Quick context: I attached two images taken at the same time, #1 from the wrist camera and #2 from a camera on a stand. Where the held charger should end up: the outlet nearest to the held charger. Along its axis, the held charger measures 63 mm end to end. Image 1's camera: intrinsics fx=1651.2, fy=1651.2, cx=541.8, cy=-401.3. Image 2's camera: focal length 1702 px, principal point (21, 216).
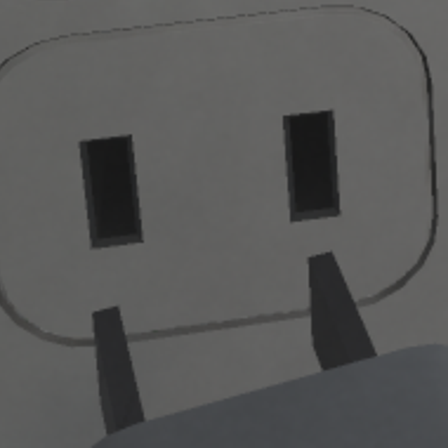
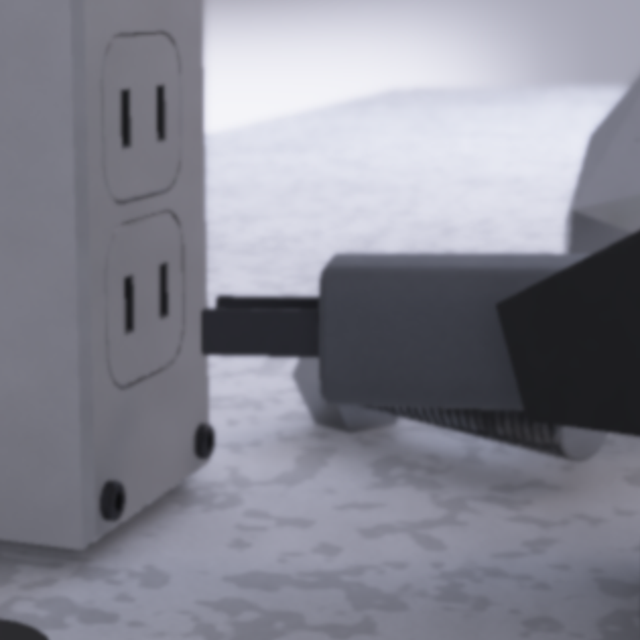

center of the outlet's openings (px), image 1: (212, 179)
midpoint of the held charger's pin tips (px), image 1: (216, 321)
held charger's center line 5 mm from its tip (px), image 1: (234, 378)
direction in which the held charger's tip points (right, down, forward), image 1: [-0.38, -0.25, 0.89]
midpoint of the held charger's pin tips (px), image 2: (208, 324)
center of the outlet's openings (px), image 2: (146, 297)
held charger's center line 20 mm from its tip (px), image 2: (354, 326)
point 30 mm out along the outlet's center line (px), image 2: (354, 308)
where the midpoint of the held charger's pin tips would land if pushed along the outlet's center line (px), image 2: (147, 320)
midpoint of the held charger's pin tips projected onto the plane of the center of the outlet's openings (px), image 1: (217, 223)
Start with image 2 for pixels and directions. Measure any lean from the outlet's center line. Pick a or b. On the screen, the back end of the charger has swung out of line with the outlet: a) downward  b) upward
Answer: b
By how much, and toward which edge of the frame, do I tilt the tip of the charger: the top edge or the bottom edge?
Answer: 2° toward the top edge
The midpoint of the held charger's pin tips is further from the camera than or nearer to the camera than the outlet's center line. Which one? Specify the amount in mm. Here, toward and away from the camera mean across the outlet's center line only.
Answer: 0.6 mm further
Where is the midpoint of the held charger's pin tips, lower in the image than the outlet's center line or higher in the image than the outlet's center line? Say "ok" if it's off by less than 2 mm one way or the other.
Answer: lower
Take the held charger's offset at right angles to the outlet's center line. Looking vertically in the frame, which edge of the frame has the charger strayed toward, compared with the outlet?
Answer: The bottom edge
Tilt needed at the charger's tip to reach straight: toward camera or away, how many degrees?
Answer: Away, 11°
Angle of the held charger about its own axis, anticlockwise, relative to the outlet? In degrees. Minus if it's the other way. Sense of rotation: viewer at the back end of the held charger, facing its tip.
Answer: -1
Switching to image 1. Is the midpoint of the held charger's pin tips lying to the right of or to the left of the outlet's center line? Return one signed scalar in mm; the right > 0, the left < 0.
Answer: 0.3
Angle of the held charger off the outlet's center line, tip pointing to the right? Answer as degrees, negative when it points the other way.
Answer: -11
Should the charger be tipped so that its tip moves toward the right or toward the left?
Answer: Its tip should move toward the right.
